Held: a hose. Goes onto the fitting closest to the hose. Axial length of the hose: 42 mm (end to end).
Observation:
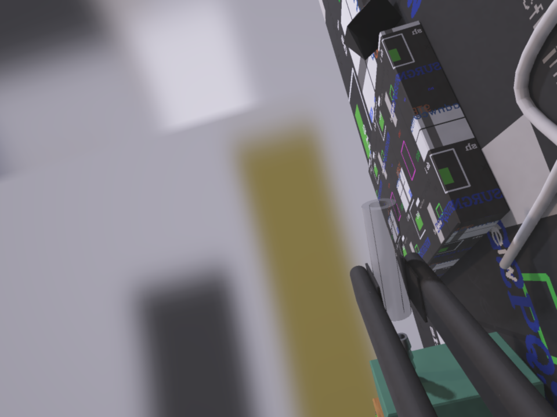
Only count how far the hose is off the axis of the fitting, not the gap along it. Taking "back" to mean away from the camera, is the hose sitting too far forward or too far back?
too far forward
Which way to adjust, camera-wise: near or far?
Far.
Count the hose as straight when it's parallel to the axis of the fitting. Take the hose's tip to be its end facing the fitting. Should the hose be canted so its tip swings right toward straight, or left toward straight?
Right
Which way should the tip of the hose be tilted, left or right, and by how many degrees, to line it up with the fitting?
Right, 3 degrees
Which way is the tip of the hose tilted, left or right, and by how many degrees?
Left, 3 degrees
